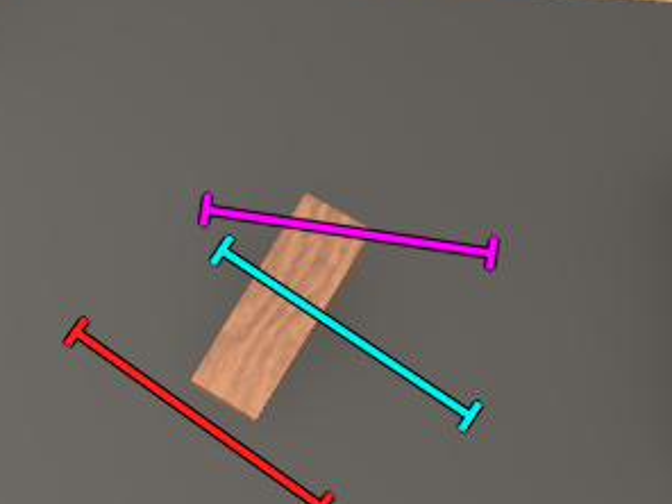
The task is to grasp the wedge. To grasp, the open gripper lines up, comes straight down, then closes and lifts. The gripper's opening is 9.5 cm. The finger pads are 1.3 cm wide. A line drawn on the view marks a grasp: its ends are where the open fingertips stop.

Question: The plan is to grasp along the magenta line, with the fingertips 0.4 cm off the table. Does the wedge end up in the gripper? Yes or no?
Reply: No
